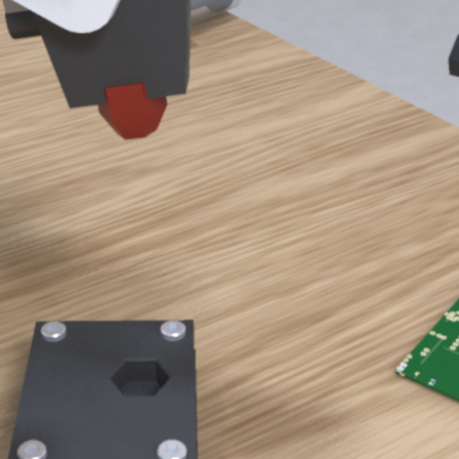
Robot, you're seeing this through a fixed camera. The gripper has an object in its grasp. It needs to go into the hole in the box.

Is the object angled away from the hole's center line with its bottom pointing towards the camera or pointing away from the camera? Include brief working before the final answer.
Bottom at (137, 132)
20 mm back along its center line: (117, 22)
If it were straight, that would be at (132, 24)
The difference has a component of 4.7 px away from the camera
At about 2.07 px/mm, that's 4.7 / 2.07 = 2.3 mm
Its top leans asin(2.3 / 20) = 7° that way, so its bottom points towards the camera
Answer: Towards
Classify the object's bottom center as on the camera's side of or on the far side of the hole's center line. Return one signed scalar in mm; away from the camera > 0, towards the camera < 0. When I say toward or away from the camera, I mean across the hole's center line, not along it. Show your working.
Bottom at (137, 132), hole at (140, 376)
Gap along the axis ≈ 69.2 mm
Pushed straight in, it lands at (149, 398)
Its miss has a component of 22.7 px towards the camera
Scale that way ≈ 2.79 px/mm
Offset = 22.7 / 2.79 = 8.1 mm
Answer: -8.1
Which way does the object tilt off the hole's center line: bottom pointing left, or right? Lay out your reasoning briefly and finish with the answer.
Bottom at (137, 132)
20 mm back along its center line: (117, 22)
If it were straight, that would be at (132, 24)
The difference has a component of 14.2 px left
At about 5.78 px/mm, that's 14.2 / 5.78 = 2.5 mm
Its top leans asin(2.5 / 20) = 7° that way, so its bottom points right
Answer: Right
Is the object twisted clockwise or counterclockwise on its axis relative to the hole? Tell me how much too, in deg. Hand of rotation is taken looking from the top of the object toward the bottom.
Clockwise, 4°
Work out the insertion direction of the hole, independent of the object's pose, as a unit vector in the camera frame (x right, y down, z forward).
[0.03, 0.75, 0.66]
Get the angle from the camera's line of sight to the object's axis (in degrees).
70°
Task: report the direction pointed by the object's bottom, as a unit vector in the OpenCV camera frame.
[0.16, 0.81, 0.56]
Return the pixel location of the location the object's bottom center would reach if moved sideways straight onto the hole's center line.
(125, 113)
